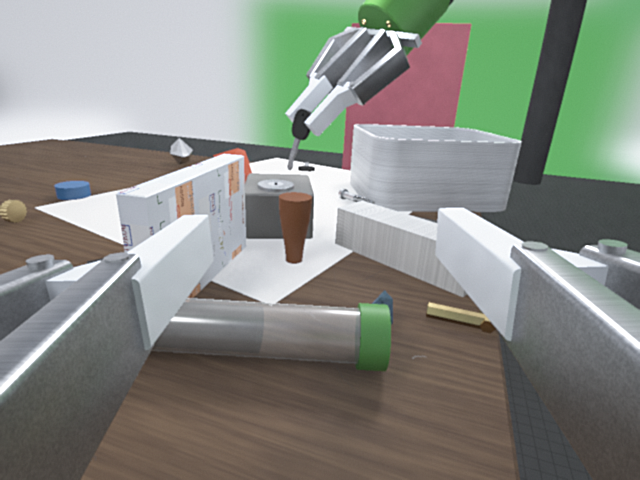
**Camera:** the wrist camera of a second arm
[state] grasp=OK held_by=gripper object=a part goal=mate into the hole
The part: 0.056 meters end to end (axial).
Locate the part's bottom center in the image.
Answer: (289, 170)

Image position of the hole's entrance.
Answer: (275, 183)

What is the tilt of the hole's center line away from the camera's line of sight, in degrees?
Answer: 76

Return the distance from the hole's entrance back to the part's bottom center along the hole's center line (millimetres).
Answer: 4

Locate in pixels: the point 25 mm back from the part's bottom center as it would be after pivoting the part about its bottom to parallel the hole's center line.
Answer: (289, 142)

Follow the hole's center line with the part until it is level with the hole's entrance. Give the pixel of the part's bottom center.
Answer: (289, 174)

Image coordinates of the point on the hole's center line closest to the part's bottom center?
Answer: (275, 178)

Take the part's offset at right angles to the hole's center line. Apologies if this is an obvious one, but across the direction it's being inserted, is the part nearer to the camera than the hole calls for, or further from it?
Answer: further

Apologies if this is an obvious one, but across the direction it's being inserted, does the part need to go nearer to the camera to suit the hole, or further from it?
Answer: nearer

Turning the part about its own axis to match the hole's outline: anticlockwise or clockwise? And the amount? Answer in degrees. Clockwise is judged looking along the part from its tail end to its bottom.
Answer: Can't tell exactly from this view: somewhere between 78° clockwise and 19° clockwise. I'd look again from closer, or from another side.

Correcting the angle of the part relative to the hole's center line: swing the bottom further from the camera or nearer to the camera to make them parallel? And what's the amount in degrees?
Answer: 0°
